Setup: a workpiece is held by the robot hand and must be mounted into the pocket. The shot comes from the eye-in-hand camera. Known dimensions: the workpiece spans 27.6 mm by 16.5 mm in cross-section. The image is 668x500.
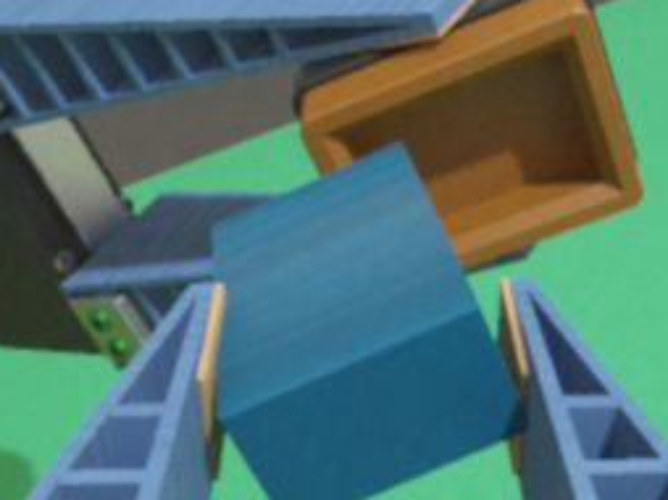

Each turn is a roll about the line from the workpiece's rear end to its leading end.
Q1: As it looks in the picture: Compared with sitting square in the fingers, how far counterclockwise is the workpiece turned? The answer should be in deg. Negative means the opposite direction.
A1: 22
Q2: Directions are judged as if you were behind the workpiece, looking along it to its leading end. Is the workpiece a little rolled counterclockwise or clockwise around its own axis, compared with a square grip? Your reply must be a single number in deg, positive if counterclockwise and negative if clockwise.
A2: 22
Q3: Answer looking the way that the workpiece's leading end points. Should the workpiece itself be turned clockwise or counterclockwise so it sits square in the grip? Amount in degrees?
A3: 22° clockwise
